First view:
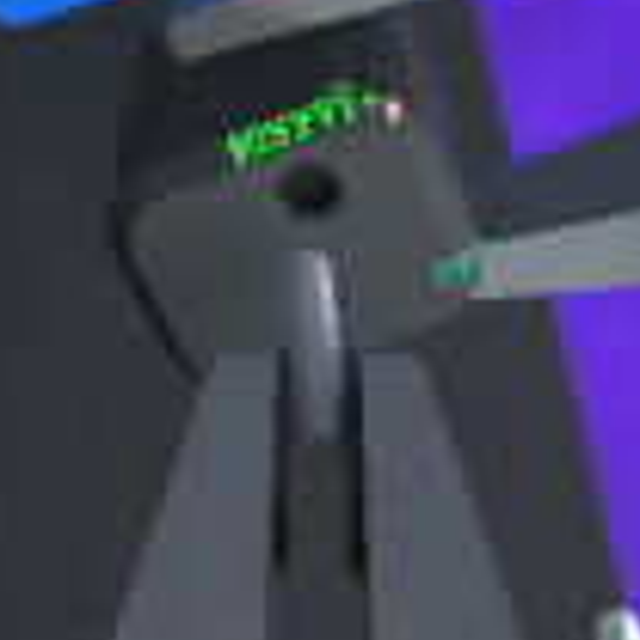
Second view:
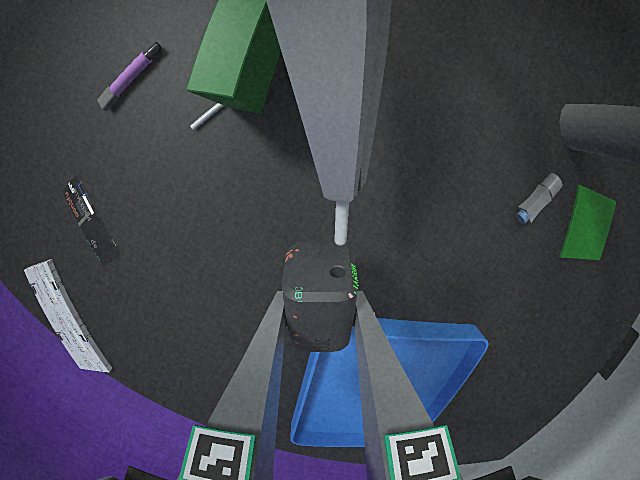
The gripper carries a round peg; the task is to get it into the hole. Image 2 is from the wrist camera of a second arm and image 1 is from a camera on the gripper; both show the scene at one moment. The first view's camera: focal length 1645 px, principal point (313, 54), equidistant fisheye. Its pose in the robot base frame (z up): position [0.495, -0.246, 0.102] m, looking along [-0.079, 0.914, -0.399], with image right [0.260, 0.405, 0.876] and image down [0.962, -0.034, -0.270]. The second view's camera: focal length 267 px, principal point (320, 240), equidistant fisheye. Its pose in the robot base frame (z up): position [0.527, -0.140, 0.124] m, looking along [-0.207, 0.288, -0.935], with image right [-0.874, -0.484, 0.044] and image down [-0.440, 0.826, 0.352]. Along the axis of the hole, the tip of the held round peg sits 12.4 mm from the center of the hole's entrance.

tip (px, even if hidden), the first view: (305, 260)
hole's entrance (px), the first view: (308, 193)
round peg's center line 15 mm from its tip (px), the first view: (312, 357)
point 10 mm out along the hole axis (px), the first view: (312, 247)
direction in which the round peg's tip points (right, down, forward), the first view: [-0.05, -0.41, 0.91]
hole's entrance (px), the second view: (337, 271)
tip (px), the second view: (340, 244)
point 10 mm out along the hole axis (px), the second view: (339, 251)
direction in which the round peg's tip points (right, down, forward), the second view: [0.00, 0.79, 0.61]
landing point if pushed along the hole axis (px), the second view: (338, 270)
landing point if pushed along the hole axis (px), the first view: (300, 192)
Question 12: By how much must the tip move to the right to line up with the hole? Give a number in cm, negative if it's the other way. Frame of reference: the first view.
0.07
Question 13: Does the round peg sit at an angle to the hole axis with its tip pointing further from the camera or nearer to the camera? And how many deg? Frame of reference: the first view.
0.0 degrees
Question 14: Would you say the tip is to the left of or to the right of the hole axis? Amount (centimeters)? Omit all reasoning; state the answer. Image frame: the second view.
0.03 cm right
